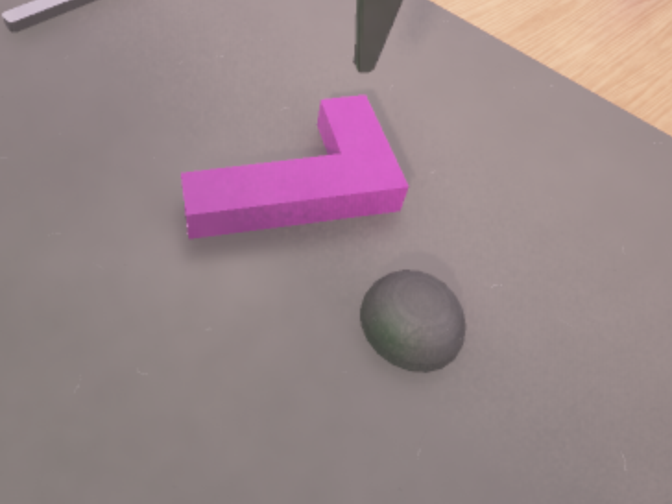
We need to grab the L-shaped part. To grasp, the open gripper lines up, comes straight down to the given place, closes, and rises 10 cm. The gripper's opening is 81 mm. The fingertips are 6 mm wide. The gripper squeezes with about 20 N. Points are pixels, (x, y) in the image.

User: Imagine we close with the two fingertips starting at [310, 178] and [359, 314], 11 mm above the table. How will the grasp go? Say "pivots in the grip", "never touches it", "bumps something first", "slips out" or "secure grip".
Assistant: bumps something first
